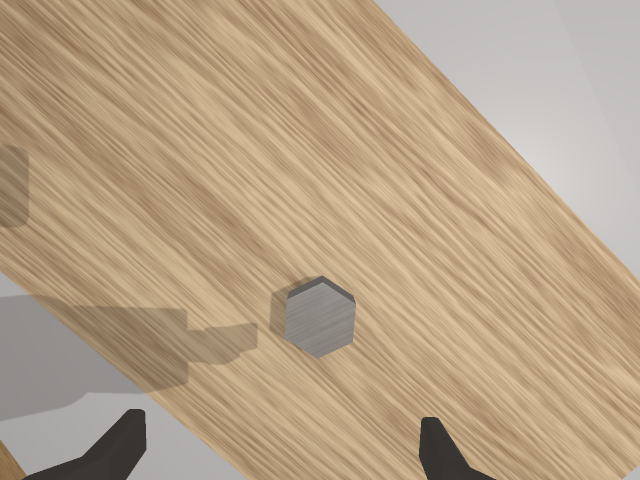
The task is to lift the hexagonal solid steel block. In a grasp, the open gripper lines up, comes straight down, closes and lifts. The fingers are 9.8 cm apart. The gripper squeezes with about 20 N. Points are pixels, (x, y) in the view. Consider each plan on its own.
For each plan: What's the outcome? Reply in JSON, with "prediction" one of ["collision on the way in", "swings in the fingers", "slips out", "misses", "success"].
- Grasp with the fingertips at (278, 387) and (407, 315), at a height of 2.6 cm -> {"prediction": "misses"}
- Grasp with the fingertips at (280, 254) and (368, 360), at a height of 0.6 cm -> {"prediction": "success"}
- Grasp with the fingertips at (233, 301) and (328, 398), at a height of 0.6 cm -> {"prediction": "misses"}
